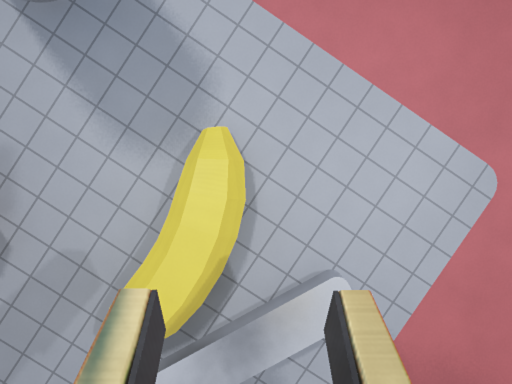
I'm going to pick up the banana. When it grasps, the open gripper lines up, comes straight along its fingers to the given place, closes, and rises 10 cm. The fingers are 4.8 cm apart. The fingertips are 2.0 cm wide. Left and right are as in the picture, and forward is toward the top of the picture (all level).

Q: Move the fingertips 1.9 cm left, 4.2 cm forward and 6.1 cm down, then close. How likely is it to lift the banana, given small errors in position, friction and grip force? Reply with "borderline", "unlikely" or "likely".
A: likely
